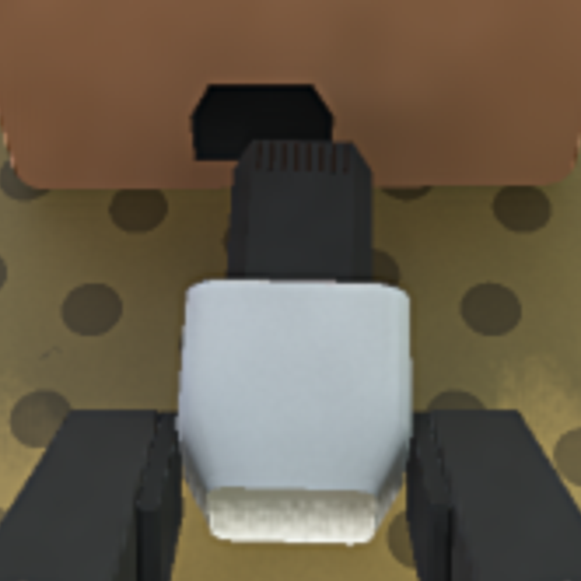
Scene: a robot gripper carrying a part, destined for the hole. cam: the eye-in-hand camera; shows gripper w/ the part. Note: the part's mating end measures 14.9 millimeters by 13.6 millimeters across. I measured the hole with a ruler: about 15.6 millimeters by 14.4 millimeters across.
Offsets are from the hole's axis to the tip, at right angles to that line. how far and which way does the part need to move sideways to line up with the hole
4.4 mm left
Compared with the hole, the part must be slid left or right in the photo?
Left
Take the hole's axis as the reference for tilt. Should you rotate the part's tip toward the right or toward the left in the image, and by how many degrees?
Toward the left, 2°
